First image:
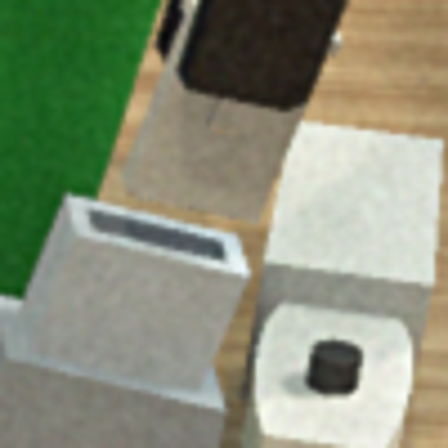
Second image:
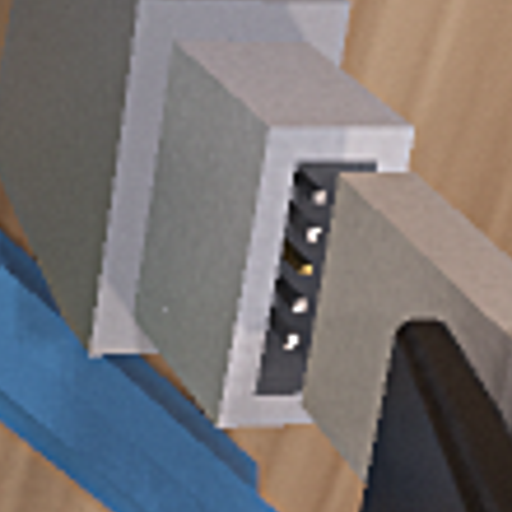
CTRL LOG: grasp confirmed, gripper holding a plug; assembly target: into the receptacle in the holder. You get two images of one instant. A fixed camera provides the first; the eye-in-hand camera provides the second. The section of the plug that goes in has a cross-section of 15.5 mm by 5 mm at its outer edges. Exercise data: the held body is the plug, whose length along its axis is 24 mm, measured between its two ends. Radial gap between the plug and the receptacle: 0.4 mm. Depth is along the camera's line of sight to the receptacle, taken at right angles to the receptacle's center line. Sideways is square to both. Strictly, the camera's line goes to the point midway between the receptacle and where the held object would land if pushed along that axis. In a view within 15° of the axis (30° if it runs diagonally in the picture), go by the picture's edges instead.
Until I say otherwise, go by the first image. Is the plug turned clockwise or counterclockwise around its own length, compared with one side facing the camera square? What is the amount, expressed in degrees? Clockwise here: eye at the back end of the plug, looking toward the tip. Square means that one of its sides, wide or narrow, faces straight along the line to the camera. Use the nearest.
19° counterclockwise
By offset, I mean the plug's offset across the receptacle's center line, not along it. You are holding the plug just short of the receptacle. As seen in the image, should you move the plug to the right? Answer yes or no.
No
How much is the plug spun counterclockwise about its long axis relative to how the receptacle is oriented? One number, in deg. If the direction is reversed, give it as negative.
2
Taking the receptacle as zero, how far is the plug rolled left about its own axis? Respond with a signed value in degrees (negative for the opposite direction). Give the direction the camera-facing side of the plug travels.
-2
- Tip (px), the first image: (188, 201)
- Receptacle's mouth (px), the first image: (157, 235)
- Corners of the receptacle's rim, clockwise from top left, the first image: (86, 207), (221, 240), (228, 263), (92, 230)
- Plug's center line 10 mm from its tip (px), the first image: (219, 125)
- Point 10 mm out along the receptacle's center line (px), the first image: (188, 160)
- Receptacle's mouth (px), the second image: (315, 280)
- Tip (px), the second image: (354, 288)
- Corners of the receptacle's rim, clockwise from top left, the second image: (296, 160), (378, 160), (332, 392), (253, 396)
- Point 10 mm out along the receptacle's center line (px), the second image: (384, 352)
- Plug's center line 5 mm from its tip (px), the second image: (389, 325)
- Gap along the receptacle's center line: 5.0 mm
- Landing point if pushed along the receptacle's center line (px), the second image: (320, 253)
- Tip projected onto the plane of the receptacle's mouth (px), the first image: (172, 238)
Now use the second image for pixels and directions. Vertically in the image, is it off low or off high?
High
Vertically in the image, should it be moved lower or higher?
Lower
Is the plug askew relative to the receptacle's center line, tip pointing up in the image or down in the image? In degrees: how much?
1° up
